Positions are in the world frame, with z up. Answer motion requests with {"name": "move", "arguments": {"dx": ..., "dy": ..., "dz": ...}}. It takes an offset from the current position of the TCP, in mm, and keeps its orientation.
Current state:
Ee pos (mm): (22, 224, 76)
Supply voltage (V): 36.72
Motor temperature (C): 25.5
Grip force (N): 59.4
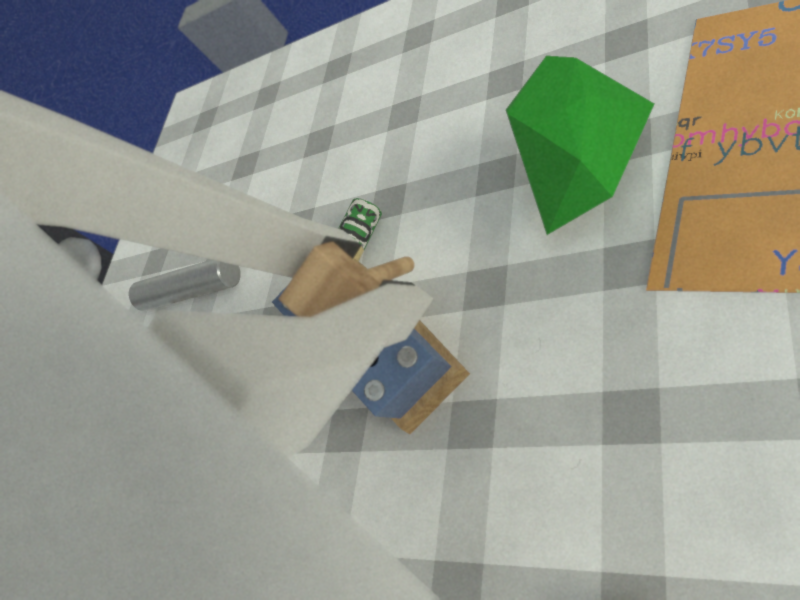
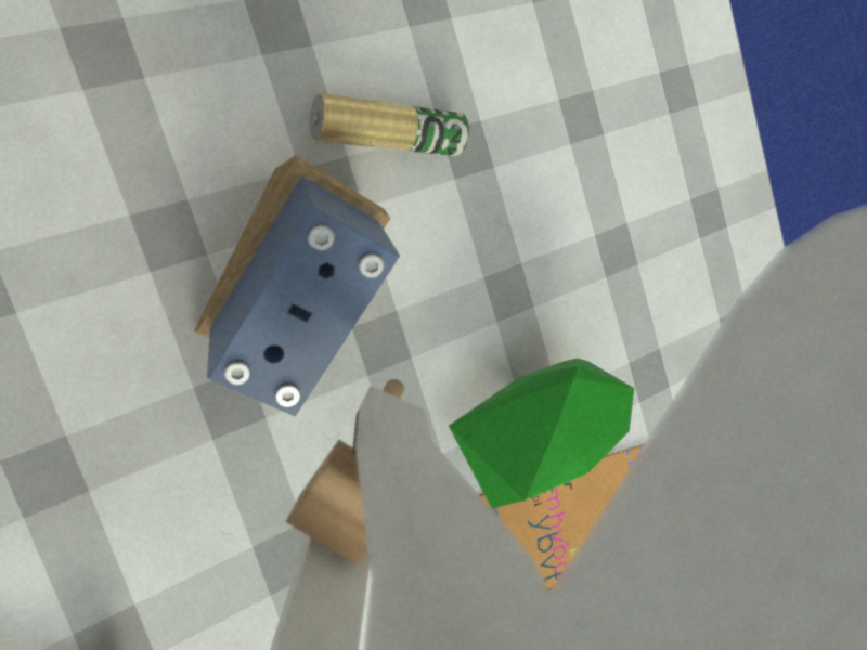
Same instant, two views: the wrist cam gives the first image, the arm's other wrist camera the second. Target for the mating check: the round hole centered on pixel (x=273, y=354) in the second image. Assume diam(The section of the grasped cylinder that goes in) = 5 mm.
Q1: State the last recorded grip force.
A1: 59.4 N
